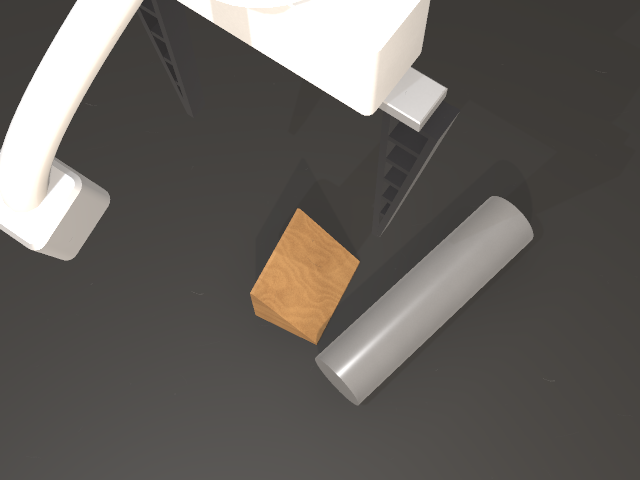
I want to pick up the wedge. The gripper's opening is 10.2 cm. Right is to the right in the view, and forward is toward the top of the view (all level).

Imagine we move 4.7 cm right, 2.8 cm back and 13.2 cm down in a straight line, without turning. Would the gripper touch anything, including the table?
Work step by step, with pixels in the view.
Path of the gripper's tip: [286, 167] to [375, 307]
Height above the table: 15.6 cm to 2.3 cm
After 12.4 cm, a finger hits the wedge at [283, 246].
Answer: Yes.
